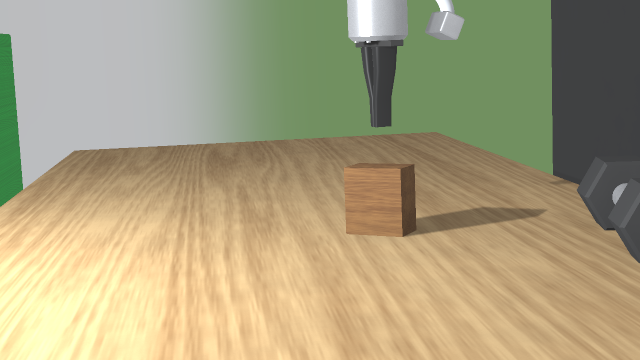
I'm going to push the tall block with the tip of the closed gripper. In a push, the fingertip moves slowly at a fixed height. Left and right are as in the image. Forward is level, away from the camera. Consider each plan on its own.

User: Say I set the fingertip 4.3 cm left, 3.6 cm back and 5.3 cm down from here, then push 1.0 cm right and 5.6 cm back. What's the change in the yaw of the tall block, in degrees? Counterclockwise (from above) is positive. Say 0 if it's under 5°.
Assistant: 15

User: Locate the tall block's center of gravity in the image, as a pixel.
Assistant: (380, 199)

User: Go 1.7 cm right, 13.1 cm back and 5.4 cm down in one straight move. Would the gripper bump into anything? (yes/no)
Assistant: yes

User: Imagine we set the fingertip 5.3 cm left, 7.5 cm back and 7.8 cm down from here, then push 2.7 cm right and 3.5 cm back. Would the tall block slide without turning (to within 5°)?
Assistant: No.

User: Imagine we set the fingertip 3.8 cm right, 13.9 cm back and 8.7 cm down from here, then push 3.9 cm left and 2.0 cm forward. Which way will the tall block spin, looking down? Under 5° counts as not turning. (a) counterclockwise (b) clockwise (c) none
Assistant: b

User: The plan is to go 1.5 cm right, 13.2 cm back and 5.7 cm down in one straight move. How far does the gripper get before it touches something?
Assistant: About 8.4 cm
